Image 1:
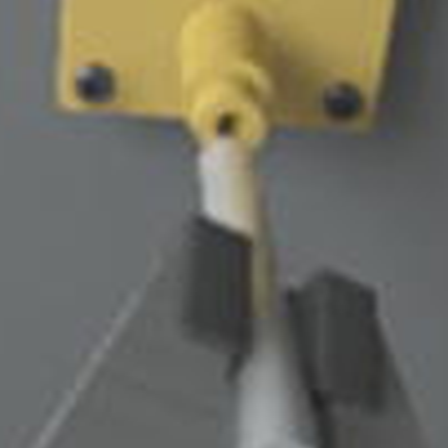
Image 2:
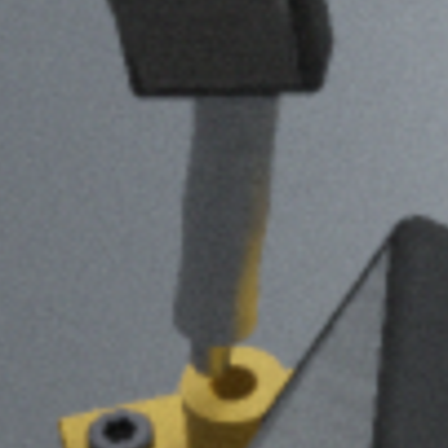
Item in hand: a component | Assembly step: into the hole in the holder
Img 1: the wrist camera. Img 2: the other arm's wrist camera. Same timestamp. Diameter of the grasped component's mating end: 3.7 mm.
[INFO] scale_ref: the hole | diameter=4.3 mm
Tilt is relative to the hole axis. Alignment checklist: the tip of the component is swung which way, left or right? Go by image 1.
left
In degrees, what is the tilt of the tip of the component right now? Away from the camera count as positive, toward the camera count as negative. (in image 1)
+8°
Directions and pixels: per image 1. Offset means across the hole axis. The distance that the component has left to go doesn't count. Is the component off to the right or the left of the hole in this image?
The left
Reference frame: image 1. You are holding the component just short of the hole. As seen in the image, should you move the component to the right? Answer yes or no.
Yes
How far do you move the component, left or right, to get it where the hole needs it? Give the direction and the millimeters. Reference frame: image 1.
1 mm right
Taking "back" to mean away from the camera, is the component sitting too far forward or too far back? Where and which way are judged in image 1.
too far back
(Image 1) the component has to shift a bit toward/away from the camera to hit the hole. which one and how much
toward, 2 mm
